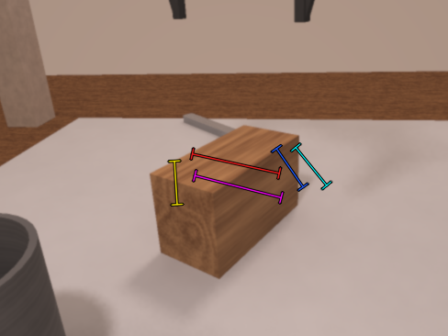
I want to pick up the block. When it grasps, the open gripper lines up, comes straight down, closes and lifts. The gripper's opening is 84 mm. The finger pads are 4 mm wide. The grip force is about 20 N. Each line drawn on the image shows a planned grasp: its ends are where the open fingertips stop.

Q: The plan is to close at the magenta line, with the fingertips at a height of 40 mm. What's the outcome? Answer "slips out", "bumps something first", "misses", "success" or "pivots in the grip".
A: success
